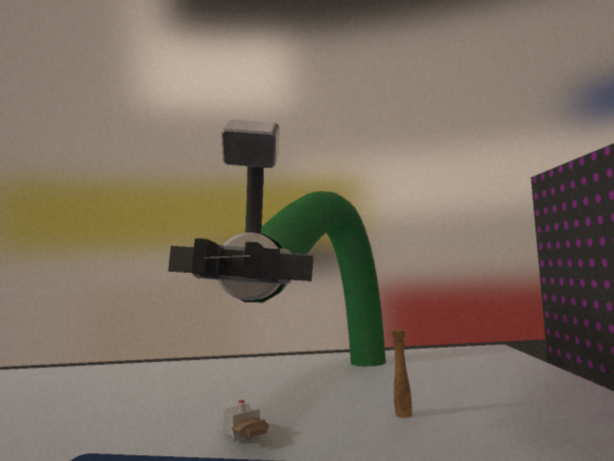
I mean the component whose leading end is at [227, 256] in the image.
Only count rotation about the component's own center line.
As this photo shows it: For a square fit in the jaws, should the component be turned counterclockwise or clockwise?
clockwise
